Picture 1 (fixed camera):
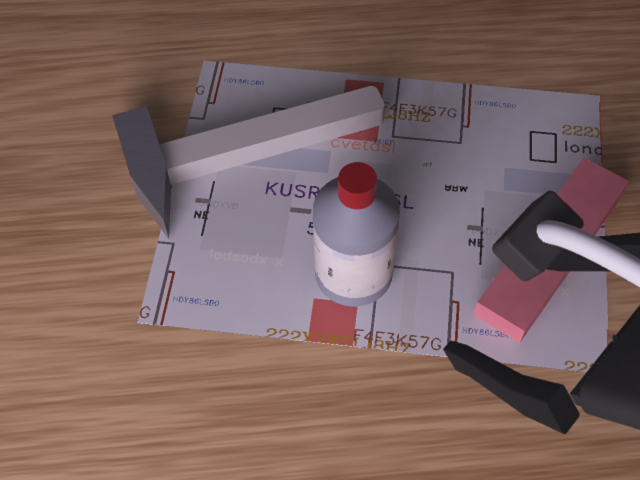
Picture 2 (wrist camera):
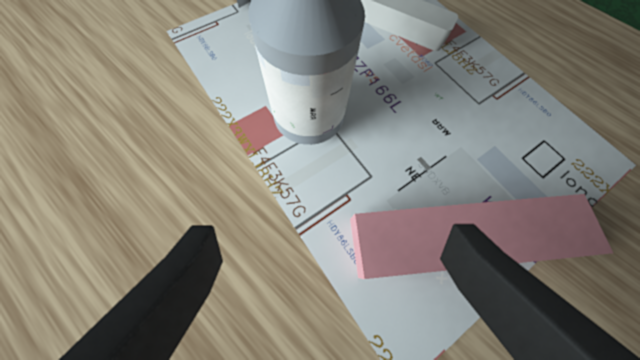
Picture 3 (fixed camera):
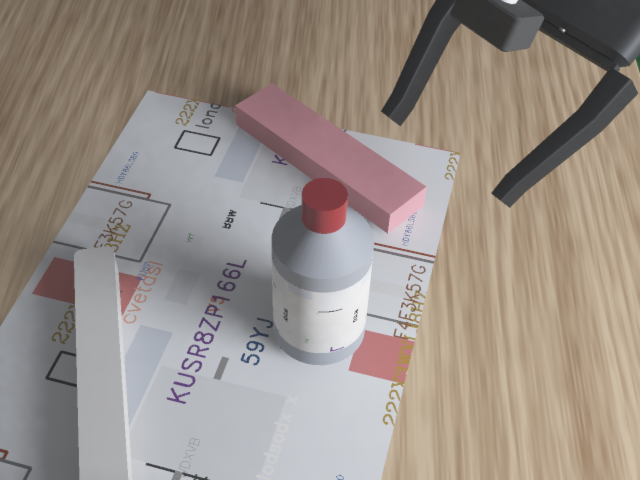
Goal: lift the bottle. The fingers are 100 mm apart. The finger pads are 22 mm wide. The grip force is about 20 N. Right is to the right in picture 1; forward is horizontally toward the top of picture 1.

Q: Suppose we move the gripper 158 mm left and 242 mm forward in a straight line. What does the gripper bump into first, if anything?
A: The bottle
